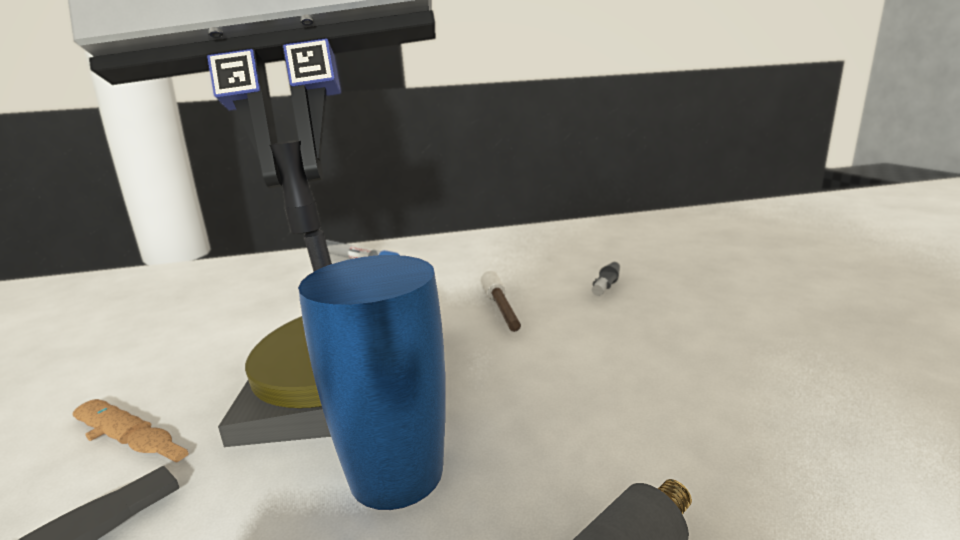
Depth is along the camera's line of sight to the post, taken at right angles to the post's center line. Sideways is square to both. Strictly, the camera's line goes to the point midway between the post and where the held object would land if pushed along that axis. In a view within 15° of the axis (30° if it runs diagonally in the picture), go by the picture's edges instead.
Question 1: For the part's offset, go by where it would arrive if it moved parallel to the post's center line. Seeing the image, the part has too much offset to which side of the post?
The left
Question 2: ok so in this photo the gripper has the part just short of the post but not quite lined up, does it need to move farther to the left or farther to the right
farther to the right
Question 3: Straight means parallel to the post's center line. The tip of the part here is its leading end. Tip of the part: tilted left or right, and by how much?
Left by 2°
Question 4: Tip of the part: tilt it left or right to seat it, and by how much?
Right by 2°
